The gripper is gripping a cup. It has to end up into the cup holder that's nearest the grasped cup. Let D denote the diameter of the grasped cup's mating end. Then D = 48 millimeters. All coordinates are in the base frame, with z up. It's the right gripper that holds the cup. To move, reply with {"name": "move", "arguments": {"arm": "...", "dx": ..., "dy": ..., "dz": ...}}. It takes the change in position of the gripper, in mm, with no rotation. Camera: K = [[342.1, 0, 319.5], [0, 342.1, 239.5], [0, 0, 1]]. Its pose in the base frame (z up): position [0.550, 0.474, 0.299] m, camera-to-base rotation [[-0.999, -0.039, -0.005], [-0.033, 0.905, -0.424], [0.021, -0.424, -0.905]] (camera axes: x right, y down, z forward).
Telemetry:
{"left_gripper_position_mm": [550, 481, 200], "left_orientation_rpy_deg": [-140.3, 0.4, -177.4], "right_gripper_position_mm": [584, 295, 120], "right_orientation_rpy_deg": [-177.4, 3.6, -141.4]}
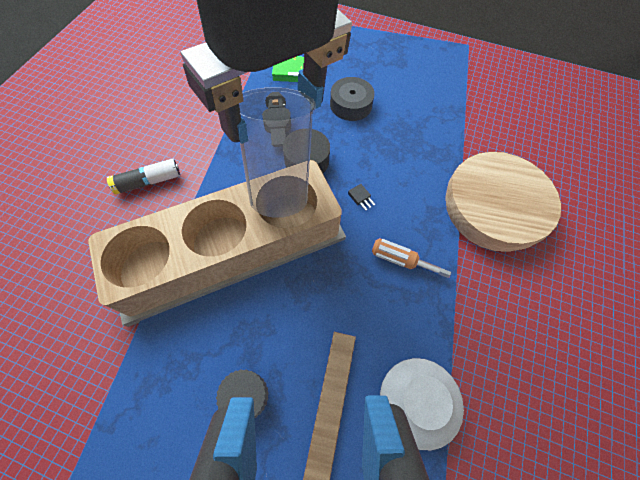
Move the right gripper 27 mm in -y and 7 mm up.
{"name": "move", "arguments": {"arm": "right", "dx": 0, "dy": -27, "dz": 7}}
